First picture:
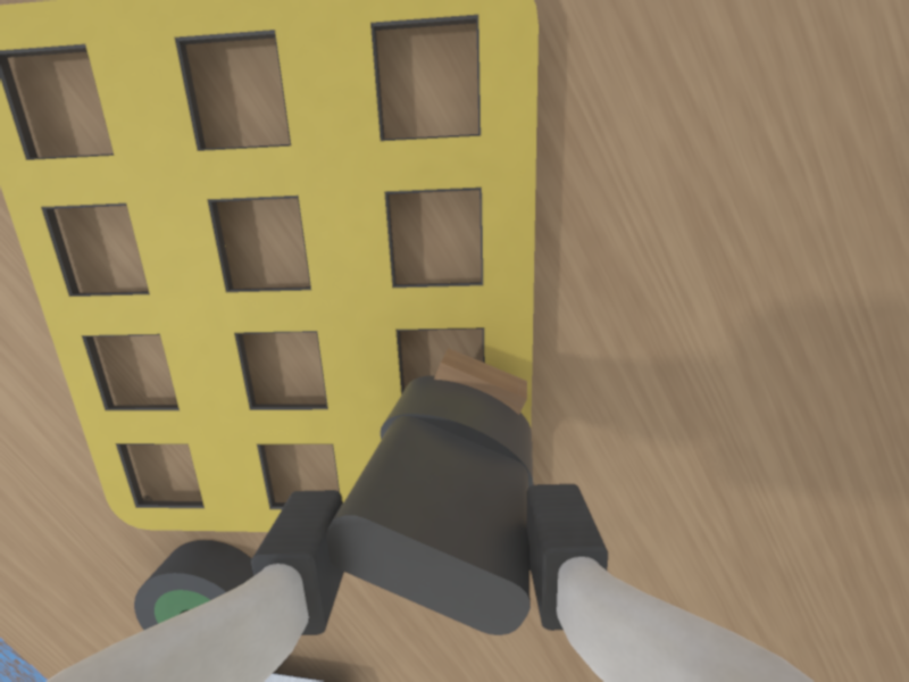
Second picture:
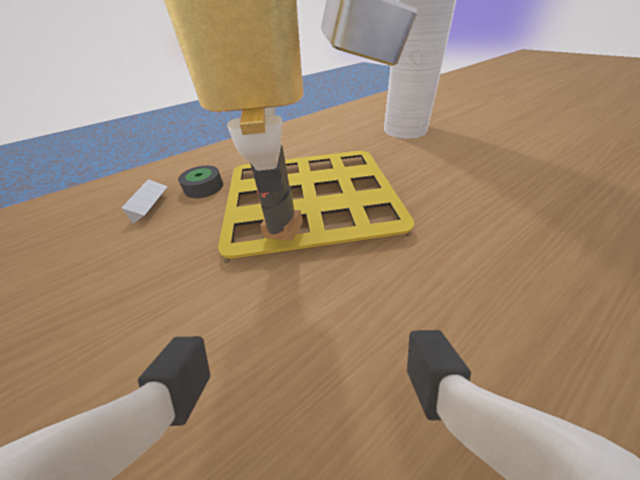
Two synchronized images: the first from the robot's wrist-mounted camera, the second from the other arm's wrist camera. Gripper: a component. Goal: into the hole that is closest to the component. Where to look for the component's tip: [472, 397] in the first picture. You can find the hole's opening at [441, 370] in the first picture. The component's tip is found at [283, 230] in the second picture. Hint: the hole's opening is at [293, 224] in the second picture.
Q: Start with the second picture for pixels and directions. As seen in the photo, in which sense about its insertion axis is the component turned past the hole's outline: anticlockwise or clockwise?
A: clockwise
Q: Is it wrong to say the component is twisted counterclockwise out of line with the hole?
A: Yes
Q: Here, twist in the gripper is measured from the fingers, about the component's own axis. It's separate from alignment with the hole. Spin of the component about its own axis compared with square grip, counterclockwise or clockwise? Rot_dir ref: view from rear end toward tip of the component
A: Clockwise
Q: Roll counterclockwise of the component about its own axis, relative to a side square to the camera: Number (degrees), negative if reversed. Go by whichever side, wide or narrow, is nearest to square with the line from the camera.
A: -29
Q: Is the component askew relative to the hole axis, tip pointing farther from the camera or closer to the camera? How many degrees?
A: Closer, 6°
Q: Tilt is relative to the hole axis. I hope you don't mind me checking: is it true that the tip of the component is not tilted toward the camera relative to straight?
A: No
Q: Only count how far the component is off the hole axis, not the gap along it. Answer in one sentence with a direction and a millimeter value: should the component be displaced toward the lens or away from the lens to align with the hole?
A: It should be displaced 9.8 mm away from the lens.
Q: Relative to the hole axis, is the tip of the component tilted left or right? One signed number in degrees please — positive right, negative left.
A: 1
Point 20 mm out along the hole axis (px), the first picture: [435, 394]
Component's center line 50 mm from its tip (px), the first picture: [446, 493]
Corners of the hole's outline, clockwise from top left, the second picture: [278, 217], [306, 213], [309, 232], [279, 236]
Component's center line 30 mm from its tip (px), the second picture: [277, 202]
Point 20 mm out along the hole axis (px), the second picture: [290, 207]
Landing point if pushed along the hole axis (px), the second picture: [284, 232]
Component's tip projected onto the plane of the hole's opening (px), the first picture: [472, 394]
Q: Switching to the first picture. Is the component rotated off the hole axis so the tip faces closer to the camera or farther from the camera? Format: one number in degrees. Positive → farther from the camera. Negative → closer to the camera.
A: -2
